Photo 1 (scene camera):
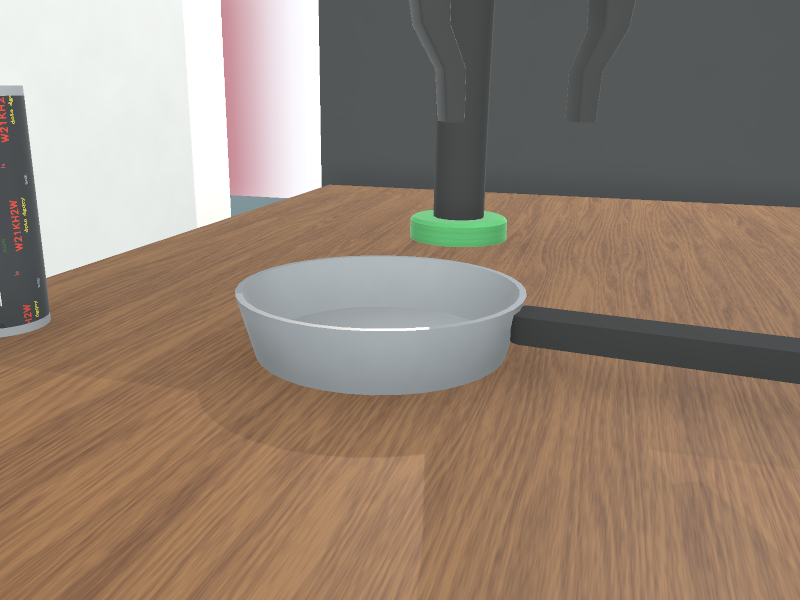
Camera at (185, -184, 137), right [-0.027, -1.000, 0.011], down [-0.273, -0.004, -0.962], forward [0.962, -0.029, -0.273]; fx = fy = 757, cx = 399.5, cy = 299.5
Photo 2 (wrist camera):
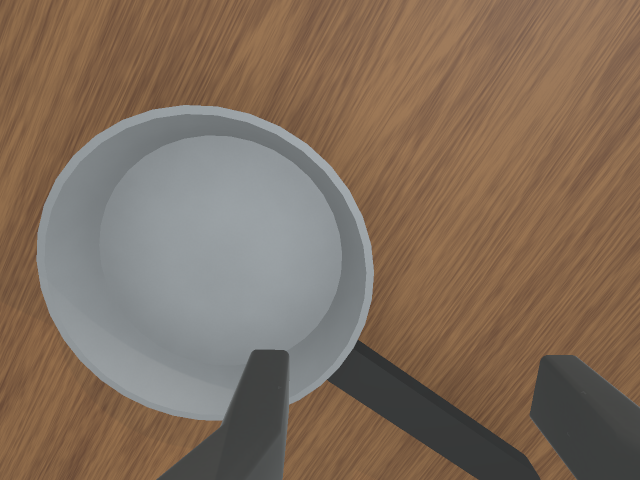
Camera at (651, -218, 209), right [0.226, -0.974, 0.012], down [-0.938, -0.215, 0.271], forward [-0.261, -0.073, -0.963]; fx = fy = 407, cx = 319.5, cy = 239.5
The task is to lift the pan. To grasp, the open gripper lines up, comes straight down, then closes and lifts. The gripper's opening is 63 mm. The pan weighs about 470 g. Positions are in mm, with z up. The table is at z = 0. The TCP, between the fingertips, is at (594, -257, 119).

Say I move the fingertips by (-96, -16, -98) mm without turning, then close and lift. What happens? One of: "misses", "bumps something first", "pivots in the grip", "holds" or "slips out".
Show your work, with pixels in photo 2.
Open fingertips: (292, 427) and (406, 428)
Their height above the table: 20 mm
Way in: a finger hits the pan at (427, 446).
Answer: bumps something first

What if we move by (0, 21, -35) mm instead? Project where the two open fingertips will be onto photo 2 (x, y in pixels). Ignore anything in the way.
(232, 307) and (421, 311)

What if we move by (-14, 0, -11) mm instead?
(281, 401) and (498, 404)

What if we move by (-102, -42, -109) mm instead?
(335, 430) and (442, 432)
